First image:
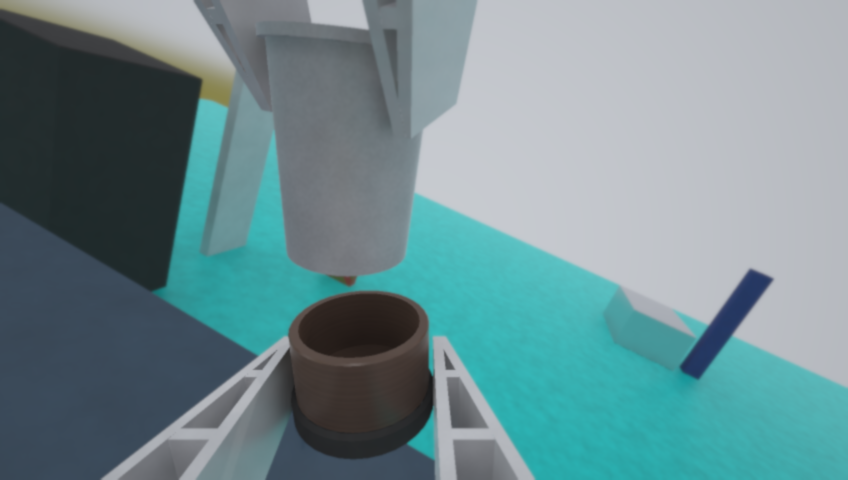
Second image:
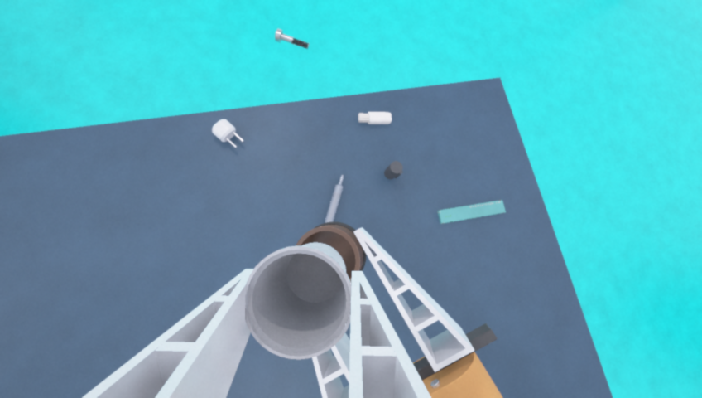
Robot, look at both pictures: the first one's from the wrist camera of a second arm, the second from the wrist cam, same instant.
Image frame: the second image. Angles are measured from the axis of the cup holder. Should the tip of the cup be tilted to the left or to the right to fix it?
The tip should be tilted to the right.
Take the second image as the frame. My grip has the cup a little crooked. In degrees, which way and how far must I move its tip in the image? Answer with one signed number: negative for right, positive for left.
-7°
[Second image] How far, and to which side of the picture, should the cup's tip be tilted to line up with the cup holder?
7° to the right
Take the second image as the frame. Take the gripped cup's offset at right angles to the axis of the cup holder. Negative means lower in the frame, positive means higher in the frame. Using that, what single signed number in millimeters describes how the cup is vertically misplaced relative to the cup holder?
-2 mm
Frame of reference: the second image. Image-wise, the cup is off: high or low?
Low
